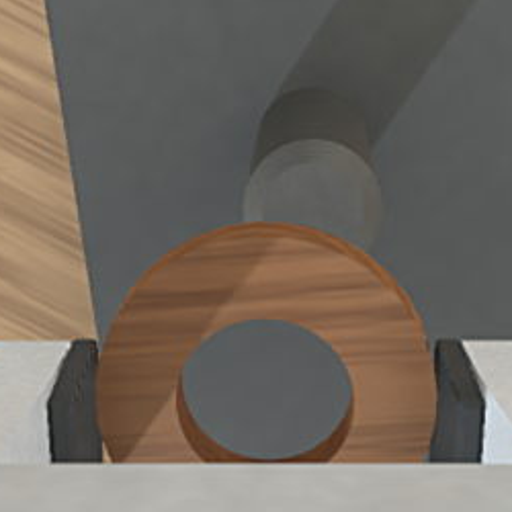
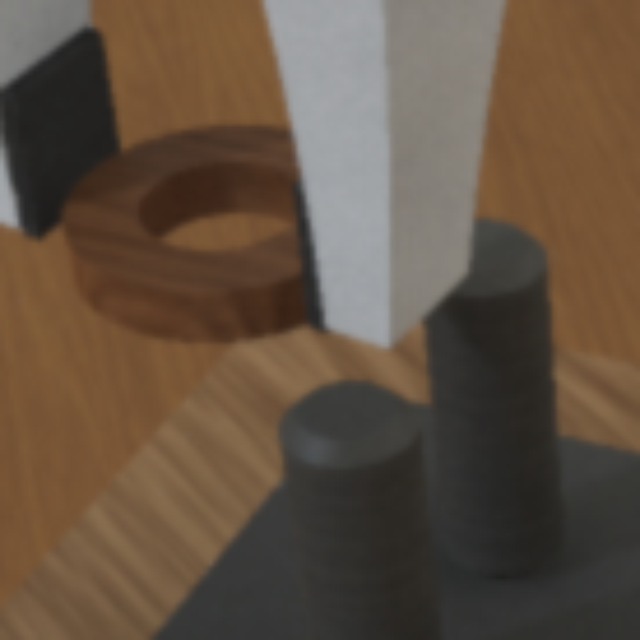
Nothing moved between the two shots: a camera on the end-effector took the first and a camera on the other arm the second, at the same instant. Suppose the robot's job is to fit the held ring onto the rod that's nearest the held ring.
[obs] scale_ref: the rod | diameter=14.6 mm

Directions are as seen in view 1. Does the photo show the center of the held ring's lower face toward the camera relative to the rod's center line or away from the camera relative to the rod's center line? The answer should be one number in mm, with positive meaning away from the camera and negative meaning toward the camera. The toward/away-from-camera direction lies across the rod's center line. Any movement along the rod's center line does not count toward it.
10.2
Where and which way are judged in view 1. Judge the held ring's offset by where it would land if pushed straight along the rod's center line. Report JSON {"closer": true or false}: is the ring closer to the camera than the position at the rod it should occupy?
{"closer": false}
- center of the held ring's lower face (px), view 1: (267, 381)
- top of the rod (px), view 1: (312, 214)
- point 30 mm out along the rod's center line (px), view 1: (314, 298)
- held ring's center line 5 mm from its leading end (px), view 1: (265, 401)
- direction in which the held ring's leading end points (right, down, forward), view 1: [0.04, -0.39, 0.92]
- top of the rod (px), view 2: (347, 409)
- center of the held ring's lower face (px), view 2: (229, 257)
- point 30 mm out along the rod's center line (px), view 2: (314, 147)
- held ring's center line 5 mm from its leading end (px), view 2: (222, 210)
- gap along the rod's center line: 22.6 mm
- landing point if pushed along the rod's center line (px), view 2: (259, 451)
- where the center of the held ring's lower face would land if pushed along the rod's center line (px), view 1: (273, 307)
